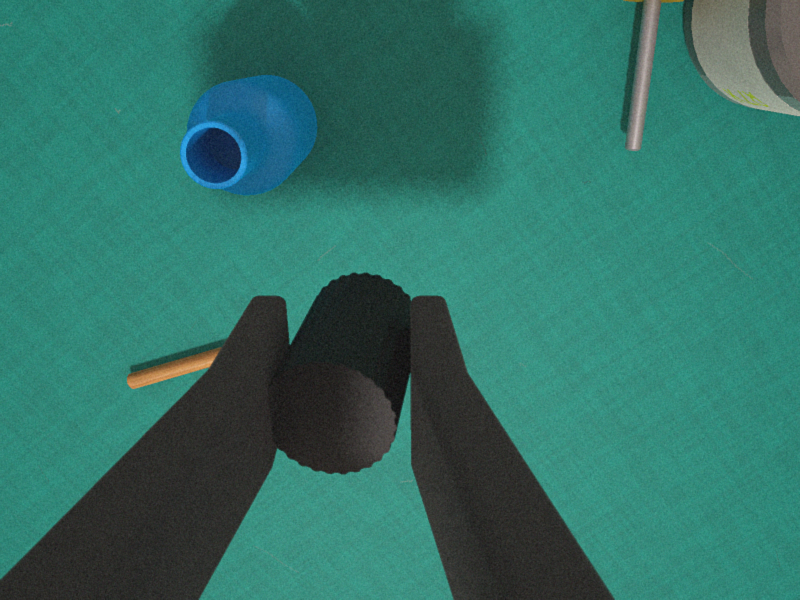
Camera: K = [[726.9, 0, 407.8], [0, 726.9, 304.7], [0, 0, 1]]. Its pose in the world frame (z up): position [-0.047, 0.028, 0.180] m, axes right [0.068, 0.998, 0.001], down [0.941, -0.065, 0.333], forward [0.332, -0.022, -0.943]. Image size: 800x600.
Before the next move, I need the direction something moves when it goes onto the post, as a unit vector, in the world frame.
[0.00, 0.00, -1.00]

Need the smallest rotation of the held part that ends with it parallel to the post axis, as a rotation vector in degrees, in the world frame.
[-8, -7, 0]

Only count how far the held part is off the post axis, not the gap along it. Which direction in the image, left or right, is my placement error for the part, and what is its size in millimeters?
Right, 29.1 mm

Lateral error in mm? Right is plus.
29.1 mm

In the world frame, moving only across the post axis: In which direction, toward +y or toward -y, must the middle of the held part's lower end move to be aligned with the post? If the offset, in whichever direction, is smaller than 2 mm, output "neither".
-y

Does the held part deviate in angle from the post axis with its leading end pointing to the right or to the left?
Right

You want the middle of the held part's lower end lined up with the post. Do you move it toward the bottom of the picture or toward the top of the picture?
Up

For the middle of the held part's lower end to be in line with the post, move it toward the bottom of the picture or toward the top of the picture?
Up

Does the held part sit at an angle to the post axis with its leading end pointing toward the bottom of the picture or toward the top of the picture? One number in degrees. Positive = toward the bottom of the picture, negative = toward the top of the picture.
-8

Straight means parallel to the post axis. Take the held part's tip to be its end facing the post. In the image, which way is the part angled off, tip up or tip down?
Tip up

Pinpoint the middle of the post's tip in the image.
[213, 155]

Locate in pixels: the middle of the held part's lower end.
[365, 322]

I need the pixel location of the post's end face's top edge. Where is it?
[210, 121]

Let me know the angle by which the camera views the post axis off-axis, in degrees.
17

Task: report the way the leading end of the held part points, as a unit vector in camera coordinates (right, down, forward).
[0.13, -0.45, 0.88]

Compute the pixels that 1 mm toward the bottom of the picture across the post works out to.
5.4

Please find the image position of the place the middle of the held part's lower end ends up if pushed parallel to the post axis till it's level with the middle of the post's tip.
[371, 281]

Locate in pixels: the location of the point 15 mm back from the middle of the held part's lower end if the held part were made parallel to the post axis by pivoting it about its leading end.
[359, 358]

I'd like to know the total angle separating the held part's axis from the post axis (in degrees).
11
